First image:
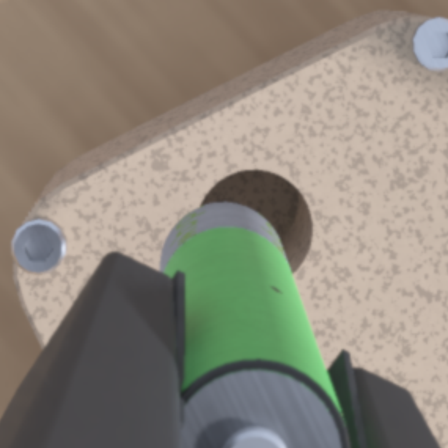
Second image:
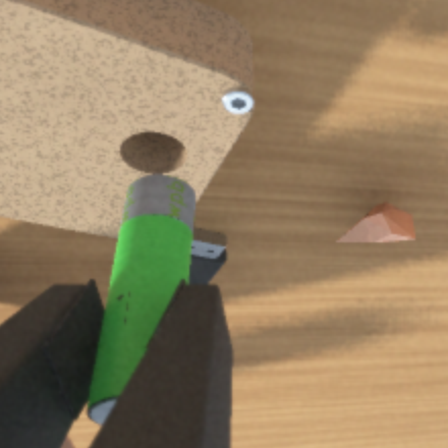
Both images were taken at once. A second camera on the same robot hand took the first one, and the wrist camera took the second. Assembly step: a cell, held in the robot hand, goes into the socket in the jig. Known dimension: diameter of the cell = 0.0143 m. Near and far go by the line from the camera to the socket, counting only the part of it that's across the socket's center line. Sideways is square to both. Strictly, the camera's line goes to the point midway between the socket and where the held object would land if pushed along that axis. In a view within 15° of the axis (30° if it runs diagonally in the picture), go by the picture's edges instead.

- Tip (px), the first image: (222, 264)
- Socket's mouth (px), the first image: (254, 229)
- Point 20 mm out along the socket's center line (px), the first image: (264, 268)
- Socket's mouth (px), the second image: (154, 153)
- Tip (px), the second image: (162, 194)
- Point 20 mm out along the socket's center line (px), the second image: (147, 220)
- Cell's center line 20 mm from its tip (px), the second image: (151, 269)
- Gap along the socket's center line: 16 mm
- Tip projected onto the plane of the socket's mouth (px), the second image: (166, 143)
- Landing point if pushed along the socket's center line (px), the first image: (218, 234)
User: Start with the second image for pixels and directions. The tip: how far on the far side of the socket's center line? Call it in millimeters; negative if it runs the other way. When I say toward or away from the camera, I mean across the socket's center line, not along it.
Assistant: -4
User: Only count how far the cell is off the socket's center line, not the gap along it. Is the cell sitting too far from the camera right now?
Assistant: No
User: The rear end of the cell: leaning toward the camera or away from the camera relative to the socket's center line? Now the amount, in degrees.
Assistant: 1° toward
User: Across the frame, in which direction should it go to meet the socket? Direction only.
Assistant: left
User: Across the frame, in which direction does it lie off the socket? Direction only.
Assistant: right
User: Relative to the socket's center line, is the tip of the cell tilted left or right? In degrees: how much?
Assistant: 2° right
